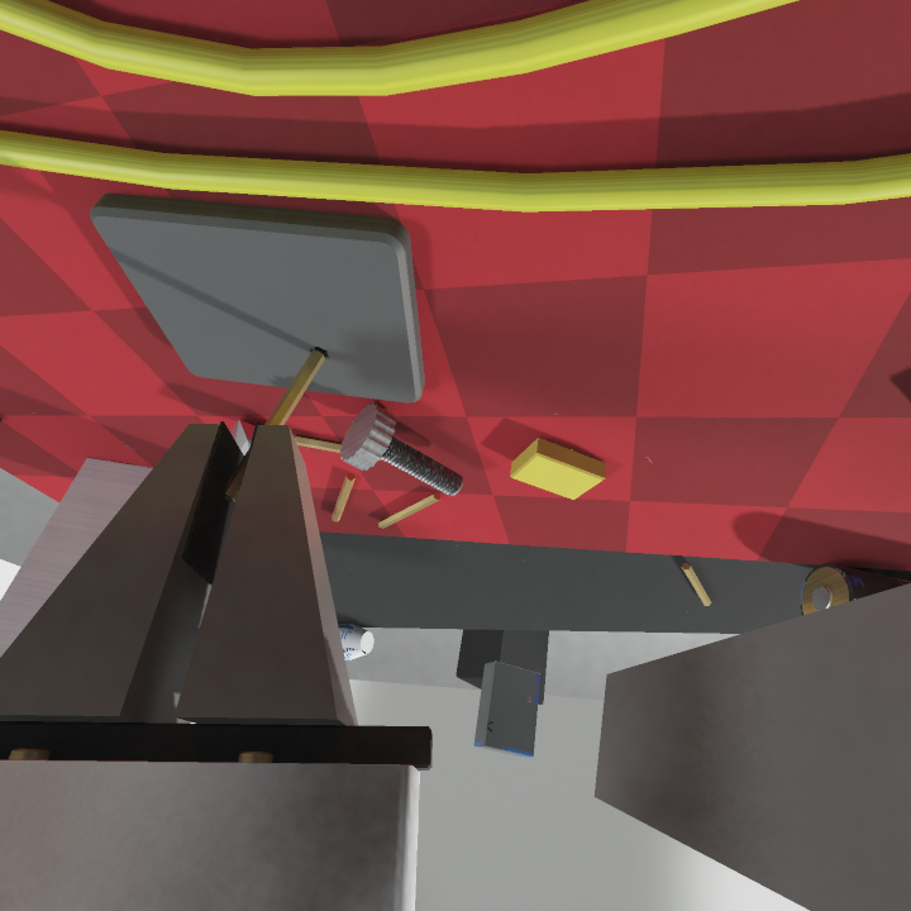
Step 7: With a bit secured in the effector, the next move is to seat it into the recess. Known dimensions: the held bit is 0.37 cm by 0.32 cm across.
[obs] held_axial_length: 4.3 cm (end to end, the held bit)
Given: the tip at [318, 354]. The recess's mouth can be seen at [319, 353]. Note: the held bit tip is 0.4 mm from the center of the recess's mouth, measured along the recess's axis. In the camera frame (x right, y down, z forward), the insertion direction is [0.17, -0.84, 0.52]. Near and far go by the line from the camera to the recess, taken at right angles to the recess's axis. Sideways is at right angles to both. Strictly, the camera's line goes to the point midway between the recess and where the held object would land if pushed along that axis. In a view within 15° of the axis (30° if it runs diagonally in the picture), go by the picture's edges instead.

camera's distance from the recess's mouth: 14.7 cm
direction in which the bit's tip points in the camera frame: [0.35, -0.81, 0.46]
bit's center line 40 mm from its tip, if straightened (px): [264, 492]
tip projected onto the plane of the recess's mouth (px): [319, 353]

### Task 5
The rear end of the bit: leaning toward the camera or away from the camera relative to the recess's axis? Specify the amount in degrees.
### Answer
away, 6 degrees

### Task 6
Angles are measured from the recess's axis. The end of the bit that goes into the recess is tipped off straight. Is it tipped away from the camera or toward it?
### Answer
toward

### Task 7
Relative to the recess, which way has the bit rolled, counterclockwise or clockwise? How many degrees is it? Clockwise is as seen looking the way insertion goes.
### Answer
Hard to tell from this view: probably between 19 degrees clockwise and 15 degrees counterclockwise. A closer look or another angle would help.

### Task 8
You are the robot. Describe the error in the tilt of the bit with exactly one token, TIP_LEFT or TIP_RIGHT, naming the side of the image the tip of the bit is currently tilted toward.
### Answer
TIP_RIGHT

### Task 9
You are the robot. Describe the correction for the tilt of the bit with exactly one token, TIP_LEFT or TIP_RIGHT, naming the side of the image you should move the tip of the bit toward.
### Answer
TIP_LEFT
